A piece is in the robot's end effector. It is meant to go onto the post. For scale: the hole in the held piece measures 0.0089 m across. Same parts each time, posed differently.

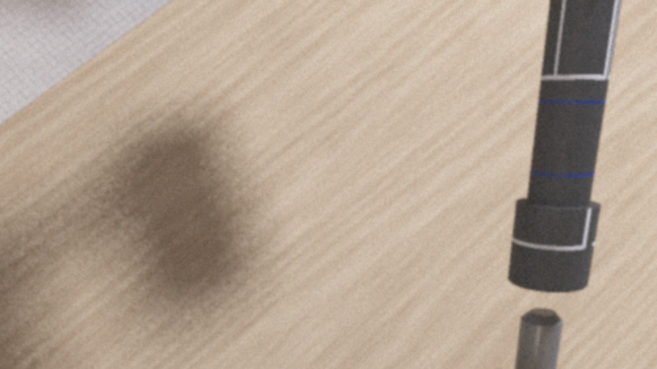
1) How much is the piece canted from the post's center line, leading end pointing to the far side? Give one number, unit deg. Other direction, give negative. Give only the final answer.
0
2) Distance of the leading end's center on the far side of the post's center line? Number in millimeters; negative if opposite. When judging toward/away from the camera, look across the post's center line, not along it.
0.0
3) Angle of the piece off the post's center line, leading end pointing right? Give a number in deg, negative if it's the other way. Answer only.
0
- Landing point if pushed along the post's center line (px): (542, 311)
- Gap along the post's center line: 5.9 mm

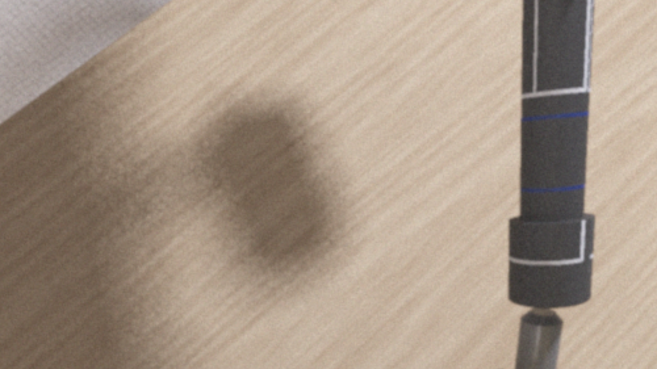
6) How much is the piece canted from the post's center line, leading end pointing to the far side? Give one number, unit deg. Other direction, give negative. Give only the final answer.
-2
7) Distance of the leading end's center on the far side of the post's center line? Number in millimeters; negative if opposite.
-3.2
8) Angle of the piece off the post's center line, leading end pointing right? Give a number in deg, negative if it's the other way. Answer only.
6
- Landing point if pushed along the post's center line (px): (546, 316)
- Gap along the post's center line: 3.7 mm

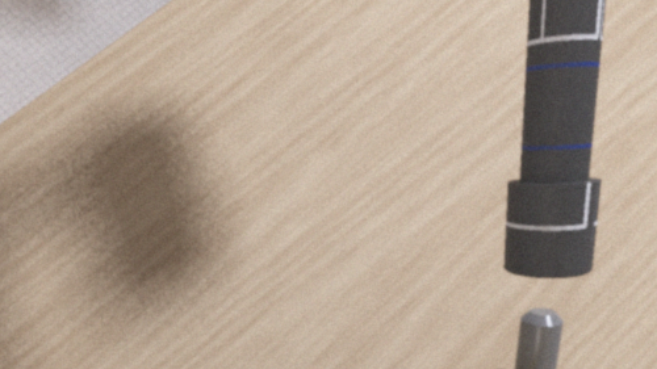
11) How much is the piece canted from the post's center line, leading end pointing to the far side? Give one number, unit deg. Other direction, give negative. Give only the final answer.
-2
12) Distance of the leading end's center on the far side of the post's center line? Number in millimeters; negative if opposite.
-9.7
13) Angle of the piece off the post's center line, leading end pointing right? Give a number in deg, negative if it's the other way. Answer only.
3
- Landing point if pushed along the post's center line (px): (539, 327)
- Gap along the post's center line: 10.8 mm

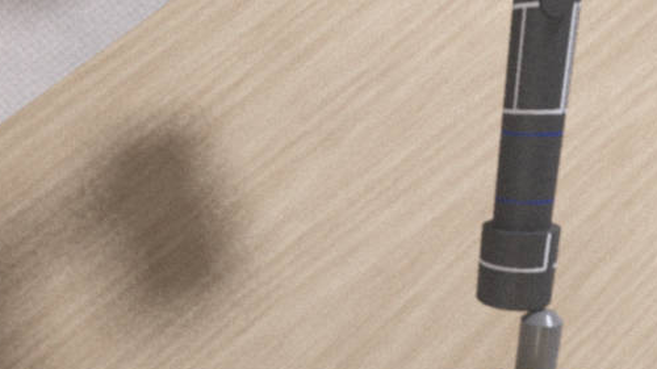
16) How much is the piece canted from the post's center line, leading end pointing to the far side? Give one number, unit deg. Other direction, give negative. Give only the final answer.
2
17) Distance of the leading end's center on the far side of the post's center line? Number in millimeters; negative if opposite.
3.7
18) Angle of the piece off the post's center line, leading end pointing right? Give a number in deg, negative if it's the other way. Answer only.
0
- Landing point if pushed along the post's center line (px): (512, 303)
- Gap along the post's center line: 0.8 mm
